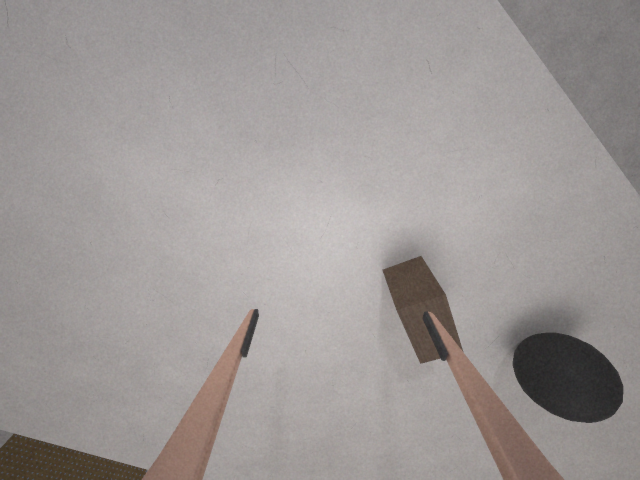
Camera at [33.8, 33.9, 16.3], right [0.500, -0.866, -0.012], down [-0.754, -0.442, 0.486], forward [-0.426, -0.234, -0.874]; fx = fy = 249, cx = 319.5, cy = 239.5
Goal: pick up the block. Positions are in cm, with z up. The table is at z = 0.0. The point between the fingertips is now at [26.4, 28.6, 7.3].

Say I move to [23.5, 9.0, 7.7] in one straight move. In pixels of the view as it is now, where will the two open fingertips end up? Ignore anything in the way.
[494, 443] and [609, 445]

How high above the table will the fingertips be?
7.7 cm

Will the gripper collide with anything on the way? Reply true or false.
false

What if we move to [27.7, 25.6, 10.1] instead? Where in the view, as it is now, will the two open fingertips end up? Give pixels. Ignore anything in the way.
[325, 368] and [526, 371]

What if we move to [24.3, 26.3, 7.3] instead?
[282, 350] and [429, 353]

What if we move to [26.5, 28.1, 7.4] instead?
[267, 314] and [432, 317]

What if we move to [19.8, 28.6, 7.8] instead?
[212, 389] and [349, 391]

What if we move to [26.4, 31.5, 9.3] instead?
[180, 320] and [383, 324]

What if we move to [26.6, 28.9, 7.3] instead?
[255, 305] and [420, 308]

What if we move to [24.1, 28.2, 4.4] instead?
[260, 302] and [386, 304]

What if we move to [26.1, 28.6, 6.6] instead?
[259, 304] and [414, 307]
